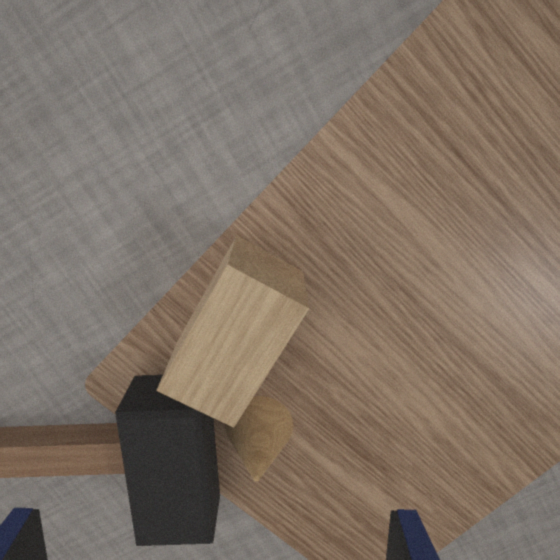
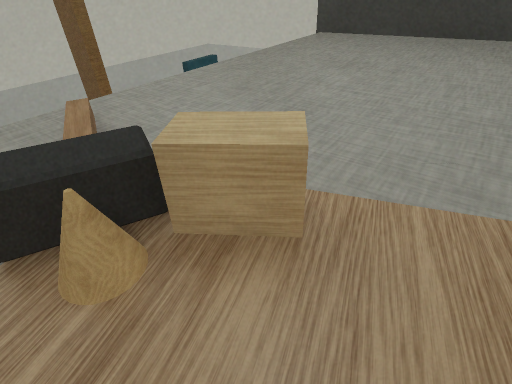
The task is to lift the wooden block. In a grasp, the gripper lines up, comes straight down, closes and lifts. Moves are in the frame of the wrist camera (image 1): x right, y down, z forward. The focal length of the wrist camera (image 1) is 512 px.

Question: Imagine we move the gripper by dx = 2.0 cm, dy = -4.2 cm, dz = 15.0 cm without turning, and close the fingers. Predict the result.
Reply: A finger hits the wooden block on the way in.
